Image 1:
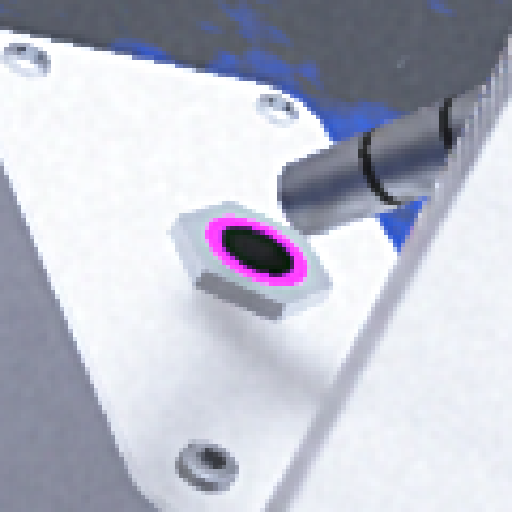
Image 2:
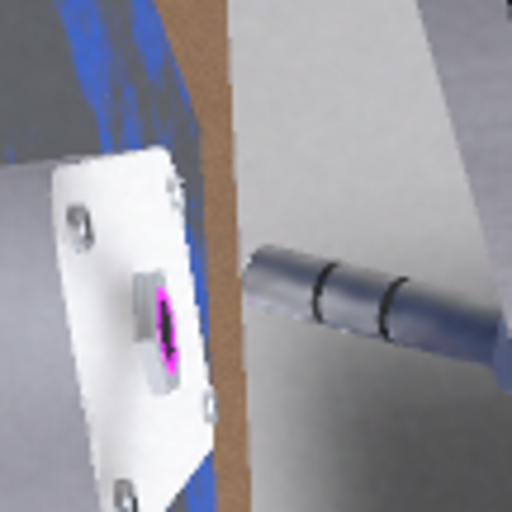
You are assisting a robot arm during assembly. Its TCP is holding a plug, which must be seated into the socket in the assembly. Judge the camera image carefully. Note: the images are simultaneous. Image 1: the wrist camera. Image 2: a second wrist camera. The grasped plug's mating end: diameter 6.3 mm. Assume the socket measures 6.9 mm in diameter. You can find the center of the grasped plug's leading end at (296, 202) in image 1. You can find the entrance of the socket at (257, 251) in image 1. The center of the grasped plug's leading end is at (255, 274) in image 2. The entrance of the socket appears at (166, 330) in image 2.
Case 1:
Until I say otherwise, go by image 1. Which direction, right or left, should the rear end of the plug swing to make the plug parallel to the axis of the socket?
Left
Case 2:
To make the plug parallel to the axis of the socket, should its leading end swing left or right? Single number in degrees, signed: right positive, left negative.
30
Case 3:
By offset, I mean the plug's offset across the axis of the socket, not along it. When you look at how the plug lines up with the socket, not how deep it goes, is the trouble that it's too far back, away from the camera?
No
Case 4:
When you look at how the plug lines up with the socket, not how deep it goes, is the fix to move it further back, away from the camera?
Yes
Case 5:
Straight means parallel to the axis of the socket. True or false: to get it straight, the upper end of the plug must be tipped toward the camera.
False
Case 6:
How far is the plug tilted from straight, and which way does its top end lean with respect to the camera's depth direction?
17 degrees, top end toward the camera
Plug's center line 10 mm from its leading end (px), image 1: (397, 163)
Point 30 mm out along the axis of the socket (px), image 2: (459, 294)
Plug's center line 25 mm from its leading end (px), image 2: (474, 329)
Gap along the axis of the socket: 1.1 cm
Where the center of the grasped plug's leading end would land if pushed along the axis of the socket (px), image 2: (142, 288)
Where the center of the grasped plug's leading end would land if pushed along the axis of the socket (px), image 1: (232, 310)
